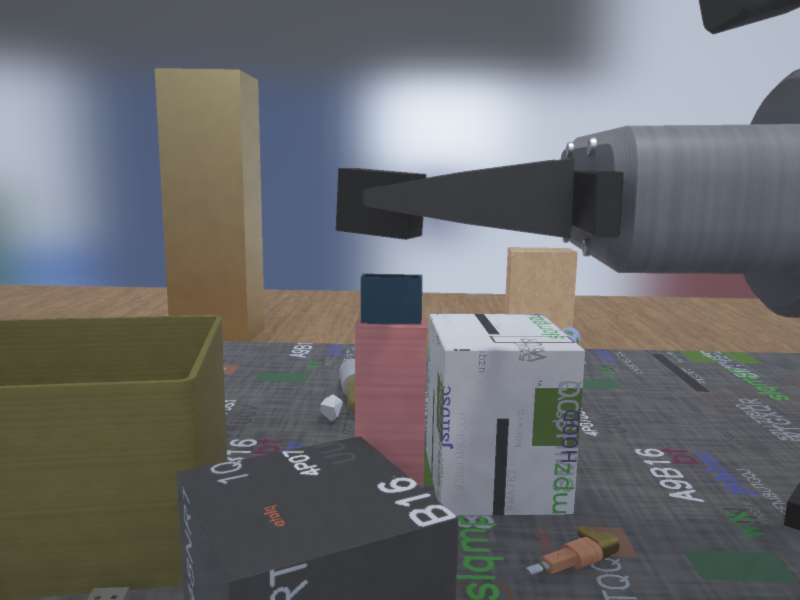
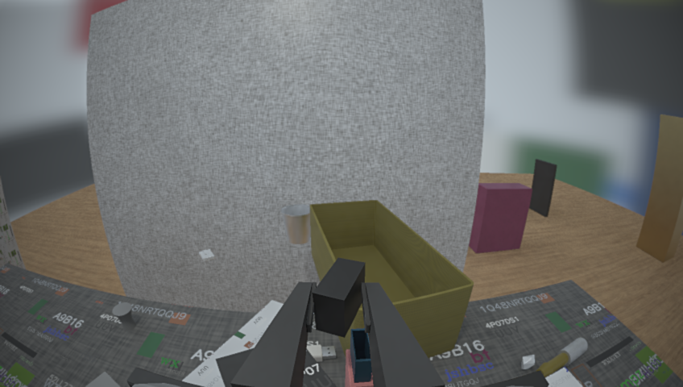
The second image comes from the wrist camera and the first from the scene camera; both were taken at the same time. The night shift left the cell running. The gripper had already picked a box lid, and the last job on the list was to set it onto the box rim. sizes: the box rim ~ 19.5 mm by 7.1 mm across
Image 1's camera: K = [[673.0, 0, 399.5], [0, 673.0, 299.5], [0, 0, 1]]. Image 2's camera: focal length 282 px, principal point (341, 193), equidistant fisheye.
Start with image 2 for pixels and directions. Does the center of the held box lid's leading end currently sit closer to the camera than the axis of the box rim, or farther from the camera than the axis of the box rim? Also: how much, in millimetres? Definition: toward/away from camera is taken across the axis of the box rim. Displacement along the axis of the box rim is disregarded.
3 mm farther

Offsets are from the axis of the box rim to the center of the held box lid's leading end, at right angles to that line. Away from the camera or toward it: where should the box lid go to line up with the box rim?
Toward it

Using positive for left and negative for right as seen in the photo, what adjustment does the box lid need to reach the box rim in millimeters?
-8 mm

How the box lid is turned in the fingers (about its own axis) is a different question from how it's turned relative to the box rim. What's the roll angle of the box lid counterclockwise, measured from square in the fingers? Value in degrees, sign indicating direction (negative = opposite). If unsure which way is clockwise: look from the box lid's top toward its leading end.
-21

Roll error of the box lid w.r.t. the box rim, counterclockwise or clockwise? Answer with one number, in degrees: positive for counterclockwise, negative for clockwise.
-24

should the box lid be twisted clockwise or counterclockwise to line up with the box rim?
counterclockwise

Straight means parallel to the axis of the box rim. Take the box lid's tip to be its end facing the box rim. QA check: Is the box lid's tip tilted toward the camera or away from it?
The tip is tilted 3° away from the camera.

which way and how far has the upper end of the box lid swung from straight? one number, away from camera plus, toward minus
-3°
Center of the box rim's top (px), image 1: (391, 275)
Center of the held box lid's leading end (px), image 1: (378, 233)
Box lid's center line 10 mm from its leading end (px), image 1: (380, 200)
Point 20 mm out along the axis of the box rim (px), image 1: (392, 212)
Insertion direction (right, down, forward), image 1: [-0.01, 0.98, 0.20]
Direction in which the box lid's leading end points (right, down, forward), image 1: [-0.07, 0.97, 0.23]
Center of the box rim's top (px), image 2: (361, 344)
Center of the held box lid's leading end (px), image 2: (341, 314)
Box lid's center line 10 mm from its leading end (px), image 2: (341, 295)
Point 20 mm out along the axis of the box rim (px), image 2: (363, 308)
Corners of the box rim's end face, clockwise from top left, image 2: (350, 329), (366, 328), (373, 360), (355, 361)
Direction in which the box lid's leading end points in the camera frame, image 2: [0.02, 0.94, 0.33]
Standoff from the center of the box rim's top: 14 mm
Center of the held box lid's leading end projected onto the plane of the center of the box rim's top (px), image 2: (341, 338)
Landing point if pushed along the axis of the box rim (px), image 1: (378, 279)

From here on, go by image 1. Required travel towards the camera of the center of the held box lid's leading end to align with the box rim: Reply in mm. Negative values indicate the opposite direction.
-8

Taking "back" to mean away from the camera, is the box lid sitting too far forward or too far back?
too far forward
